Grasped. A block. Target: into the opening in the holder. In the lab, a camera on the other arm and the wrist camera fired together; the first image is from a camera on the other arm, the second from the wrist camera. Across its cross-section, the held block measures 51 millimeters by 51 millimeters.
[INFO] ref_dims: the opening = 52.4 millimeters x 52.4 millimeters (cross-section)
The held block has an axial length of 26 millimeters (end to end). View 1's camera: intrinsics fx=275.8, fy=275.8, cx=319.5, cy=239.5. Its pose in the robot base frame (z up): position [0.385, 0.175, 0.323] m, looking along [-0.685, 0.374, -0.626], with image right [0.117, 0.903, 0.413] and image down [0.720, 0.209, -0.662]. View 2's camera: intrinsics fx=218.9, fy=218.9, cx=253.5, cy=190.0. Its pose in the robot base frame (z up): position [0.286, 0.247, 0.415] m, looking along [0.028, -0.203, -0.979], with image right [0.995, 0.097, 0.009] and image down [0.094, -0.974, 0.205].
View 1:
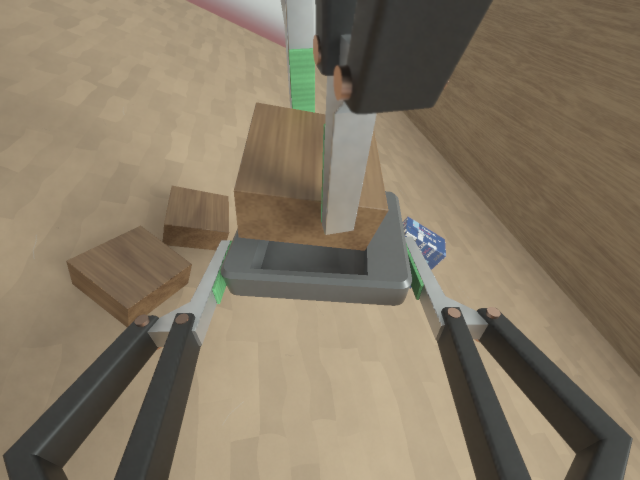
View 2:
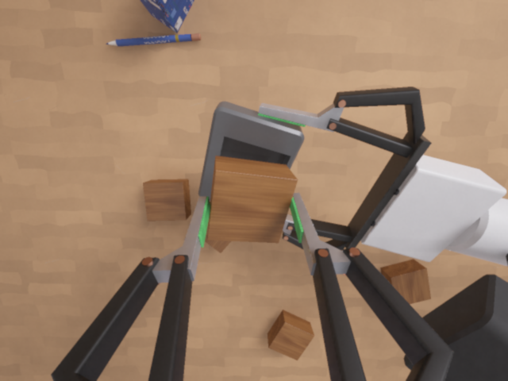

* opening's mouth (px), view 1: (314, 230)
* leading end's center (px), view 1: (305, 197)
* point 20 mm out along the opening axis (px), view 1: (312, 198)
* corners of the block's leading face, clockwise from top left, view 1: (256, 153), (356, 168), (364, 251), (238, 237)
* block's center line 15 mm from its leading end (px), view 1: (310, 173)
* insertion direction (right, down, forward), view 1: [0.02, 0.69, 0.73]
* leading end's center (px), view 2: (245, 192)
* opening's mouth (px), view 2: (248, 174)
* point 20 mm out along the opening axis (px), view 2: (247, 189)
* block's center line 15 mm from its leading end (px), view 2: (248, 202)
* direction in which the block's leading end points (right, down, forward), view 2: [-0.16, -0.46, 0.87]
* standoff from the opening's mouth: 20.2 mm
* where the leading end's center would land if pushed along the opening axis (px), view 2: (247, 177)
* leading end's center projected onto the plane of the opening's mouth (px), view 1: (308, 229)
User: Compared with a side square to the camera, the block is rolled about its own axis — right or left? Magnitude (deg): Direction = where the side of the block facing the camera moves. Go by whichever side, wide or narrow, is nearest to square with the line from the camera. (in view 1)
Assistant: right, 6°
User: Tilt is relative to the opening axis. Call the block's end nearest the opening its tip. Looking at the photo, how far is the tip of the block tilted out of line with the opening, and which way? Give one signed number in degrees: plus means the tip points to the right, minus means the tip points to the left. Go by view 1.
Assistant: -11°
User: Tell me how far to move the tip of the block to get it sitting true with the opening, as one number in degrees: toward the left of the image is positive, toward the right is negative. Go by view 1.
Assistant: -11°
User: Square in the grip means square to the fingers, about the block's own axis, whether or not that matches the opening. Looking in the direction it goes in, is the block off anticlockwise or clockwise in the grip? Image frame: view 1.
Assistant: clockwise
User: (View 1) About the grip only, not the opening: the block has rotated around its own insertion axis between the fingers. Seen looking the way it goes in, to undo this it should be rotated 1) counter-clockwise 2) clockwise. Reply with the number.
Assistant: 1
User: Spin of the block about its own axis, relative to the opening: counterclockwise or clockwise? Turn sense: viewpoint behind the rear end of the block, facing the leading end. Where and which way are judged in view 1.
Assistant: counterclockwise
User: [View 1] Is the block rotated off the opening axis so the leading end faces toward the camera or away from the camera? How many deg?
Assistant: away, 10°
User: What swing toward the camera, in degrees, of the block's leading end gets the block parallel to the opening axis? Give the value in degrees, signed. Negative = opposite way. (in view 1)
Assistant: 10
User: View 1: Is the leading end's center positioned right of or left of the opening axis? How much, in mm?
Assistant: left, 2.9 mm
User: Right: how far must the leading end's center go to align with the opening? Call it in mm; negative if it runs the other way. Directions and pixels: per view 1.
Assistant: 2.9
